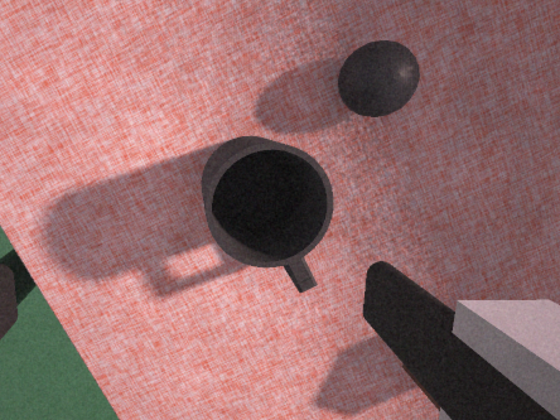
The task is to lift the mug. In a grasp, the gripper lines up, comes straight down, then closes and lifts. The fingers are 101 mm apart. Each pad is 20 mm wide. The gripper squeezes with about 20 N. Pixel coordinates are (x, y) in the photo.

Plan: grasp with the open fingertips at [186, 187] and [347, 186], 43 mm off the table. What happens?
It's held firmly, and lifts cleanly.
